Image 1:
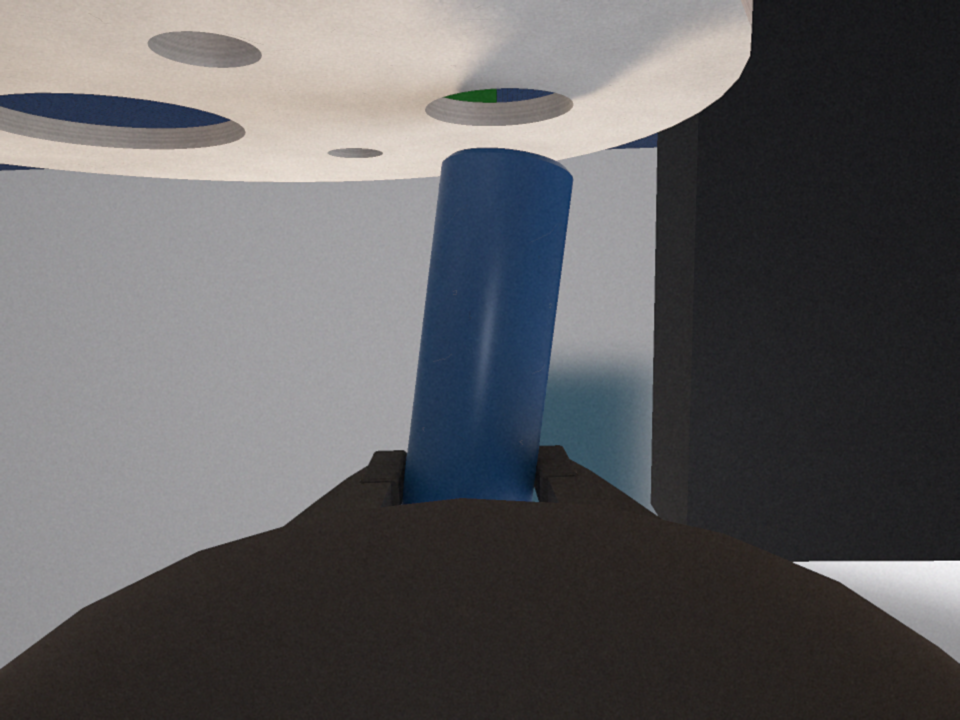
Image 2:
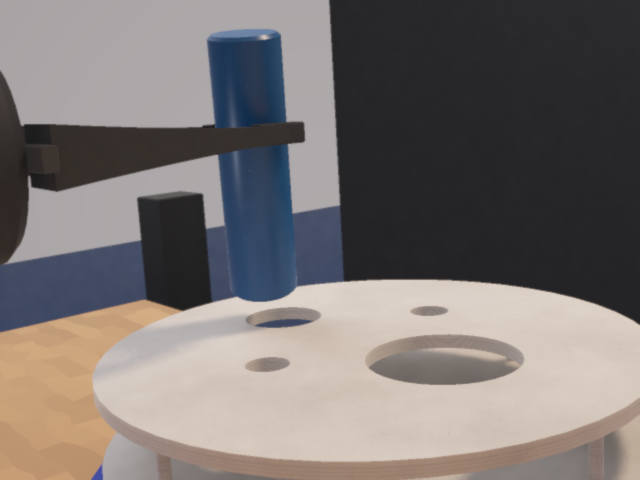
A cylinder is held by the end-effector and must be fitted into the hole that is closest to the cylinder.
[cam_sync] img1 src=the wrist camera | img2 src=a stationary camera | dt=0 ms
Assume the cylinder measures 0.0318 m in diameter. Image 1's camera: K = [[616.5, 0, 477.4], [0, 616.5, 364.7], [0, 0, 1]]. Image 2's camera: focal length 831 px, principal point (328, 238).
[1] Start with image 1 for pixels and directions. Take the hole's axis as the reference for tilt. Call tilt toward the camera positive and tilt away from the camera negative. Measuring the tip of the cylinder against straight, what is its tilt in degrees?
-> -7°

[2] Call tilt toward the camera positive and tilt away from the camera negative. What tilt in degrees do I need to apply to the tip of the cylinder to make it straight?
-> +7°

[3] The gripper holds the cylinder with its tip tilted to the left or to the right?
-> The tip is tilted to the right.

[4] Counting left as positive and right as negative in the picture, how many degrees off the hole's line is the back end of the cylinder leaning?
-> 8°

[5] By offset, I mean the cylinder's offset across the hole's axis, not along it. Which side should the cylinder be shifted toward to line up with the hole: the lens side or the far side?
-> the far side

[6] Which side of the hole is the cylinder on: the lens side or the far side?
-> the lens side
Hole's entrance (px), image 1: (499, 109)
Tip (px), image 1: (508, 167)
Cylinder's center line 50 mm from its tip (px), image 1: (482, 373)
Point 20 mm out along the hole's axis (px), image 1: (500, 191)
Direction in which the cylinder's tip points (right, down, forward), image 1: [0.12, -0.99, -0.05]
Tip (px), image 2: (264, 289)
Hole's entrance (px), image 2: (283, 317)
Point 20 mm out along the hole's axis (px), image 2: (280, 277)
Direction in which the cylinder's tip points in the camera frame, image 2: [0.05, 0.93, 0.35]
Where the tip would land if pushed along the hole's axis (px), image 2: (266, 320)
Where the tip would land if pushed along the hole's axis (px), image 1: (506, 99)

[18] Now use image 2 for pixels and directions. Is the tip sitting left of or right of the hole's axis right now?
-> Left
